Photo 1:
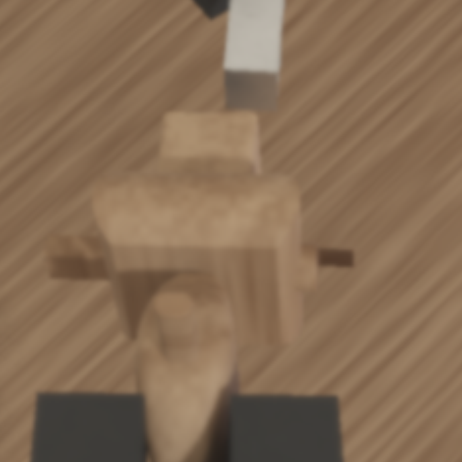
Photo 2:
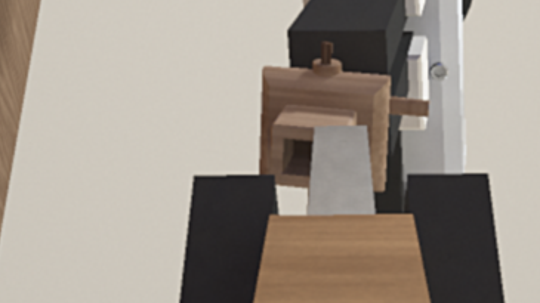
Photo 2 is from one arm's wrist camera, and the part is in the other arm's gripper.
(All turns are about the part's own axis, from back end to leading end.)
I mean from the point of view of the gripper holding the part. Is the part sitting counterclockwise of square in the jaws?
Yes
